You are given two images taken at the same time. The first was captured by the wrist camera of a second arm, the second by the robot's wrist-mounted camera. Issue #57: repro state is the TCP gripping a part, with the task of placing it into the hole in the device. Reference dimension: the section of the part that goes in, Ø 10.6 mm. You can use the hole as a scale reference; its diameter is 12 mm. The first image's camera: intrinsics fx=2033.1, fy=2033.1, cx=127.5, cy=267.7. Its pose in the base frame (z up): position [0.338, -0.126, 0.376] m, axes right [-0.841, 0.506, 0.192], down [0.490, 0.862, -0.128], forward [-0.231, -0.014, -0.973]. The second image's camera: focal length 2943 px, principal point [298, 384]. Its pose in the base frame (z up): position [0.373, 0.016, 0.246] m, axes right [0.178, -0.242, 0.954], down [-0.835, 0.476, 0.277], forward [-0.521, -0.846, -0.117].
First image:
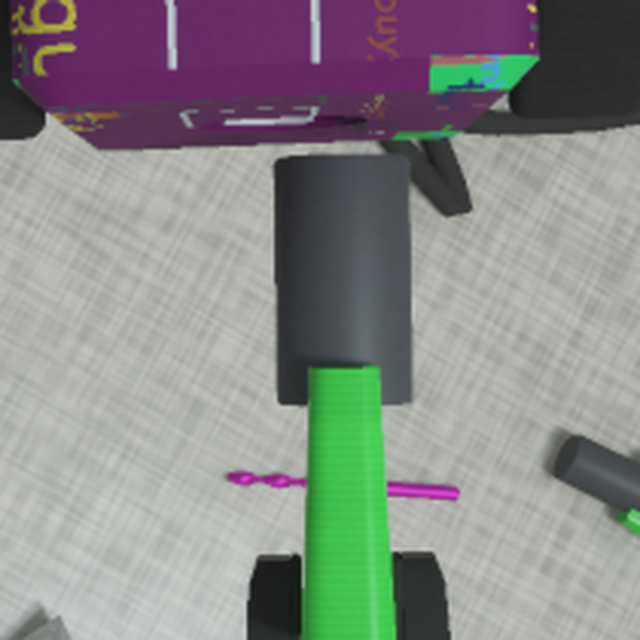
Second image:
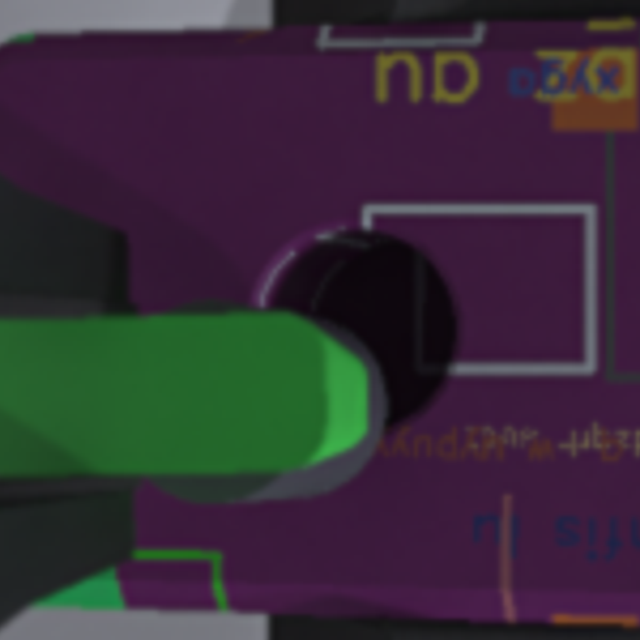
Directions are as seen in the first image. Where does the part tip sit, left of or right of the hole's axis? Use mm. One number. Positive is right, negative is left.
4.4
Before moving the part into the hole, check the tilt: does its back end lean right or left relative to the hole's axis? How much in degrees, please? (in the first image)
1.2° left
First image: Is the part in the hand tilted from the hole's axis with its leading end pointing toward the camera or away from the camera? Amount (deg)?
0.0°
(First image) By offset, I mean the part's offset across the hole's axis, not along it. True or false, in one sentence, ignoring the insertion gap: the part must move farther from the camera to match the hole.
False, it must not move farther from the camera.
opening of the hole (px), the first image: [282, 124]
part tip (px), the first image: [341, 157]
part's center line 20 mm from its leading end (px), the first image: [344, 414]
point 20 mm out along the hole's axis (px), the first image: [292, 384]
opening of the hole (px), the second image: [353, 330]
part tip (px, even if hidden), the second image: [298, 406]
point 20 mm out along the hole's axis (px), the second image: [270, 324]
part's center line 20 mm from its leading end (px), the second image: [206, 401]
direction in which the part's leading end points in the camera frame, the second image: [0.24, 0.02, 0.97]
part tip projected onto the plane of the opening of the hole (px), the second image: [308, 405]
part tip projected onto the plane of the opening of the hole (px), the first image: [340, 124]
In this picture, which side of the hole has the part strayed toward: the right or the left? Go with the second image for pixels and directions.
It has strayed toward the left.
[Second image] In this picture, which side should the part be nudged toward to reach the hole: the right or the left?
It should be nudged toward the right.
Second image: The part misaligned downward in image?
Yes
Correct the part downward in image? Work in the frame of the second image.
No
